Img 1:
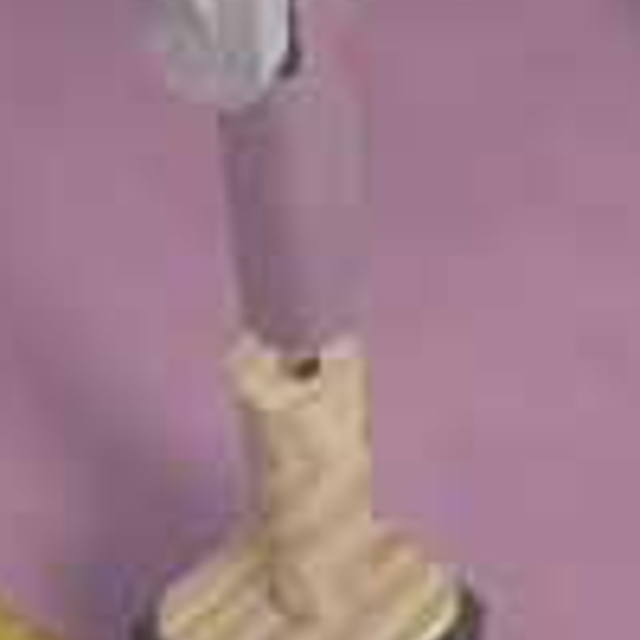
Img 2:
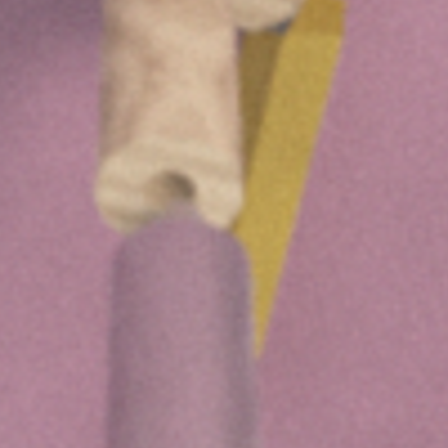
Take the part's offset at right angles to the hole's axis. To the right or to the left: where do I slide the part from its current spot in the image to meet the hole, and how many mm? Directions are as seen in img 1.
To the left, 1.0 mm
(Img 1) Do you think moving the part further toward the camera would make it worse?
Yes
